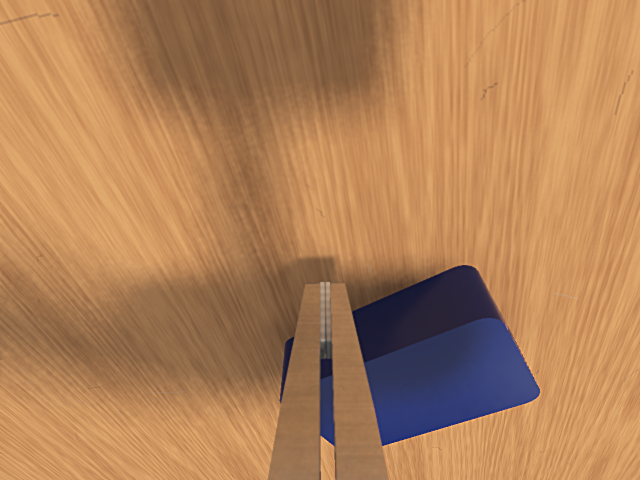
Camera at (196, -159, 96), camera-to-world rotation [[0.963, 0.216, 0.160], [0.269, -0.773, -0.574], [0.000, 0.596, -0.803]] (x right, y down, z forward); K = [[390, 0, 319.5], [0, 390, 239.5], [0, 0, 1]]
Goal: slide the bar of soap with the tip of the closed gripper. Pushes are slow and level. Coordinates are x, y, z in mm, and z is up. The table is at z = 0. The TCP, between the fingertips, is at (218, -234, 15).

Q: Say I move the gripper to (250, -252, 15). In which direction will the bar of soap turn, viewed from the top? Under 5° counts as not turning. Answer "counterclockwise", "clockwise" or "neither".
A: clockwise

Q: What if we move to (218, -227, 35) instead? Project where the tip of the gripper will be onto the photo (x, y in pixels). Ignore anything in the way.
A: (333, 330)
